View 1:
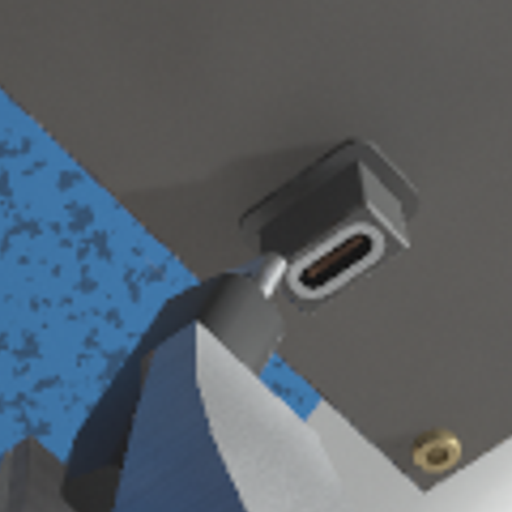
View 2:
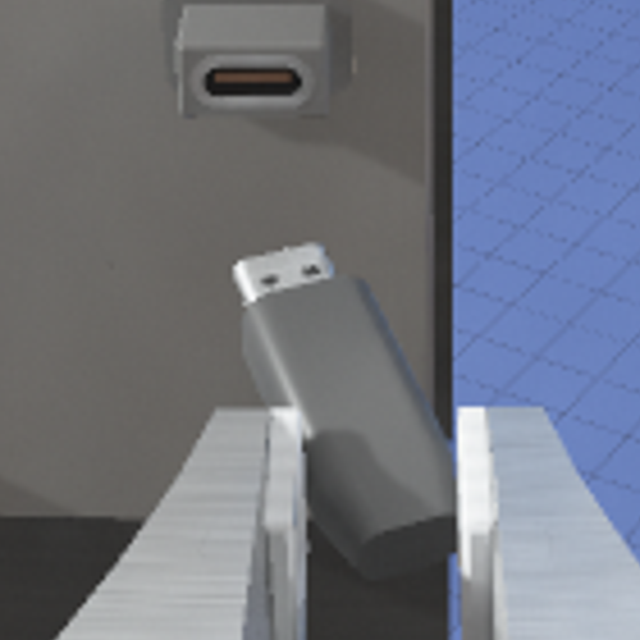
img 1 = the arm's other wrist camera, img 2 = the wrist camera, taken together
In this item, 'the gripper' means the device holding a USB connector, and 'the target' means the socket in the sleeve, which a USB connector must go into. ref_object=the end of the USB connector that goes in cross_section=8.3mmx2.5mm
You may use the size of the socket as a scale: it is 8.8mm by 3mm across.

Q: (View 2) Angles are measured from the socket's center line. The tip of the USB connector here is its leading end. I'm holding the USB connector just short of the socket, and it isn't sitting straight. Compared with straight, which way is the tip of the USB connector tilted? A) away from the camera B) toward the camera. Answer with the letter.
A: B

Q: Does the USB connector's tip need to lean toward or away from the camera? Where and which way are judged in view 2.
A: It needs to lean away from the camera.

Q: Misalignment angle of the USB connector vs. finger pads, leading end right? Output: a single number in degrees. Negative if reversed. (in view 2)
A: -20

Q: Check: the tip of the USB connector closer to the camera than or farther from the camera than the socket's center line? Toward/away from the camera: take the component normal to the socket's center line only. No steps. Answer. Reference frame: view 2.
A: Farther

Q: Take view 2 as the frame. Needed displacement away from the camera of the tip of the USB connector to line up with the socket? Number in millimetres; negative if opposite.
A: -10.7

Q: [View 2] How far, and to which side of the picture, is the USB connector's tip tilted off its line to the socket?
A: 22° to the left

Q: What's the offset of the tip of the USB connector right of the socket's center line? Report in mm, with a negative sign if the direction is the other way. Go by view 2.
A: 4.0

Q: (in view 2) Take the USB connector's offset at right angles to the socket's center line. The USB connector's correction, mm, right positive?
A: -4.0 mm

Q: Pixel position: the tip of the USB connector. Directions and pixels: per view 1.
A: (252, 272)

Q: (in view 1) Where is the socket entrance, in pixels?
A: (336, 261)

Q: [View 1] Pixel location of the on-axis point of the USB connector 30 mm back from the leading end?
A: (121, 481)

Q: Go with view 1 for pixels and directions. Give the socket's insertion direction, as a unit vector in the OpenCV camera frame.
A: [-0.03, -0.44, 0.90]

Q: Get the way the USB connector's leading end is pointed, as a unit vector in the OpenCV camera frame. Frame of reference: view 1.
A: [0.37, -0.46, 0.81]

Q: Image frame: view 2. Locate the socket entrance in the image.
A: (252, 81)

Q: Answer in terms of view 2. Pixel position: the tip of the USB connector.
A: (278, 259)

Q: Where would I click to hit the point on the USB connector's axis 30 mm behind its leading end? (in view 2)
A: (399, 522)

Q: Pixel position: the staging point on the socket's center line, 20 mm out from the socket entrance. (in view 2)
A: (236, 198)

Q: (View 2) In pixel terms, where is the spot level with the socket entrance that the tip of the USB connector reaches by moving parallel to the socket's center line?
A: (284, 190)

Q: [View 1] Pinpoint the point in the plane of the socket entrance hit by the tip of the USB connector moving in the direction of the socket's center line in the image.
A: (246, 204)
